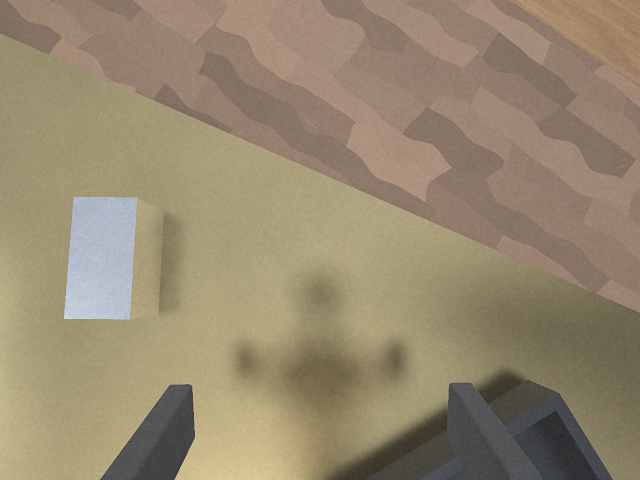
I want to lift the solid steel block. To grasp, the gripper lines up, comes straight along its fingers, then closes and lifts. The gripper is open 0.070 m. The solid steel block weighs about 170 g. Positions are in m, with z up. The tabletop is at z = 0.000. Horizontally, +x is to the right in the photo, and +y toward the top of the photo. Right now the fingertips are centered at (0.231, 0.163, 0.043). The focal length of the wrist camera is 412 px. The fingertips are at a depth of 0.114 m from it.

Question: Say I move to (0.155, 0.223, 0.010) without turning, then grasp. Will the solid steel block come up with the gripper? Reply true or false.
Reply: true

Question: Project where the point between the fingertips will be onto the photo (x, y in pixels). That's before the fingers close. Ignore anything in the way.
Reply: (116, 218)
